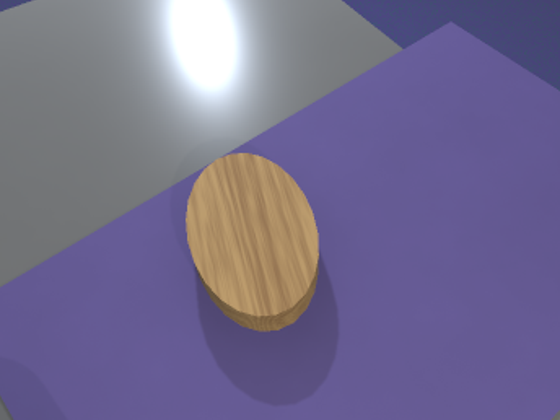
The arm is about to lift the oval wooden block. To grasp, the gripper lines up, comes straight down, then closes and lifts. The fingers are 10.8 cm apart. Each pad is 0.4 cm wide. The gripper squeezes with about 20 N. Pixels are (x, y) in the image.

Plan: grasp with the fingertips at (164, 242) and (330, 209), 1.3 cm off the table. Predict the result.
It's held firmly, and lifts cleanly.
